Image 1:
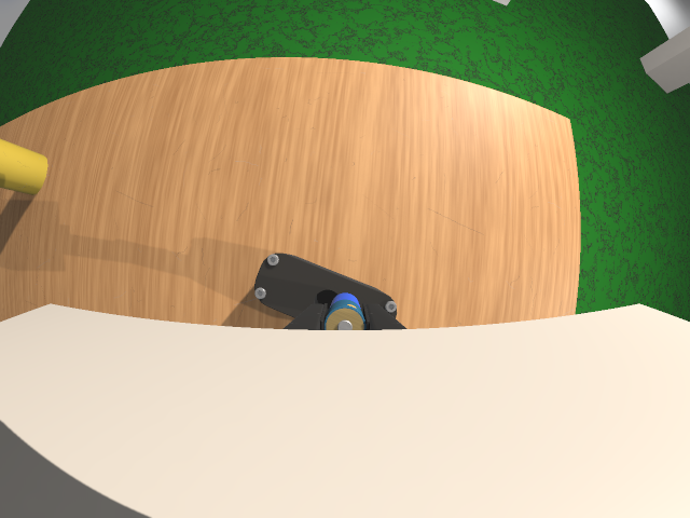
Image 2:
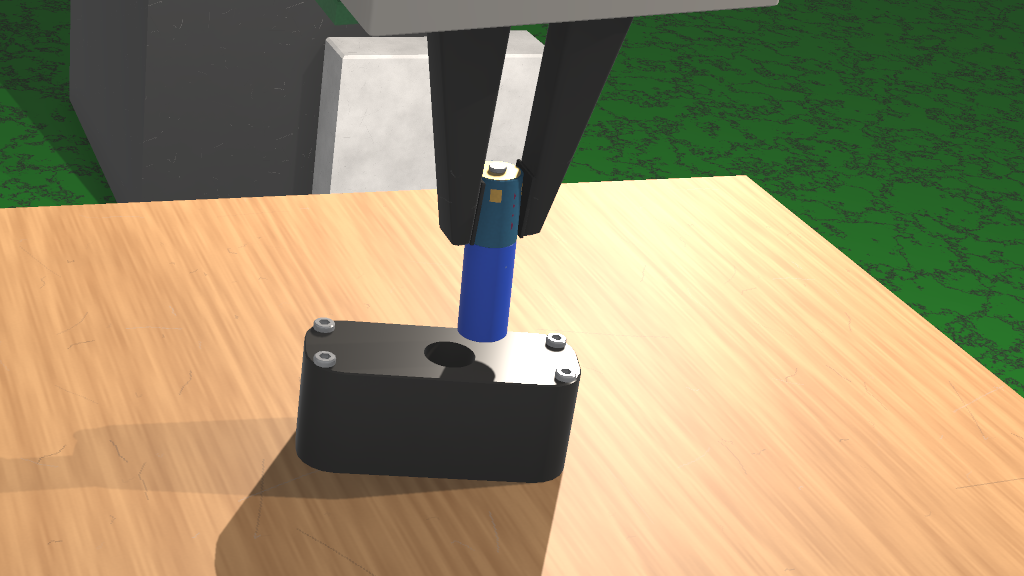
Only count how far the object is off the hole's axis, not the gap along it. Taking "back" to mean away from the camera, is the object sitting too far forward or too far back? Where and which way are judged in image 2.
too far back
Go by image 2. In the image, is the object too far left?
No
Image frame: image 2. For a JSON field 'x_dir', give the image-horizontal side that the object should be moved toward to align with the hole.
left
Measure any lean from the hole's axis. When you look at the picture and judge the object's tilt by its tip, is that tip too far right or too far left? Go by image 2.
The tip is too far right.
